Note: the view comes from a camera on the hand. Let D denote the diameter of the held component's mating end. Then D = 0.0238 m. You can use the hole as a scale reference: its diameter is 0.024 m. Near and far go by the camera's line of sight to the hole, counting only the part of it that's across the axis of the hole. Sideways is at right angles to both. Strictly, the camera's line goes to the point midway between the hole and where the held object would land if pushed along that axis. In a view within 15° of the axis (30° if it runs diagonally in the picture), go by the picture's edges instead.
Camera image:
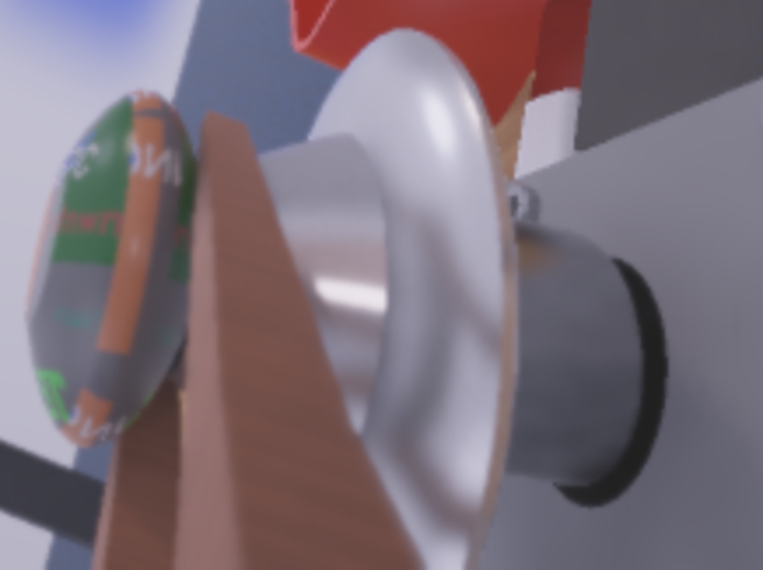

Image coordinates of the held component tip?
[576, 352]
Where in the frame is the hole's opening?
[593, 374]
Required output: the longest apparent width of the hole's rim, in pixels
251 px
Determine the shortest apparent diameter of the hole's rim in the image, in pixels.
136 px
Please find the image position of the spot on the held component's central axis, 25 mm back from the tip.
[361, 306]
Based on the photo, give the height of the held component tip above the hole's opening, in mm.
2.4 mm
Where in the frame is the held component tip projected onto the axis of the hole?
[573, 365]
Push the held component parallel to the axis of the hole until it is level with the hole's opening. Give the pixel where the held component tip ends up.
[596, 361]
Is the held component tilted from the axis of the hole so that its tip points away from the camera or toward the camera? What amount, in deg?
away, 1°
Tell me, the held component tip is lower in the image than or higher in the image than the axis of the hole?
higher
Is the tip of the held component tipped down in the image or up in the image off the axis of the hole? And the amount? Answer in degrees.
up, 10°
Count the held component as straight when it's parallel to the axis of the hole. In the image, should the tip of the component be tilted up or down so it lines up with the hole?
down
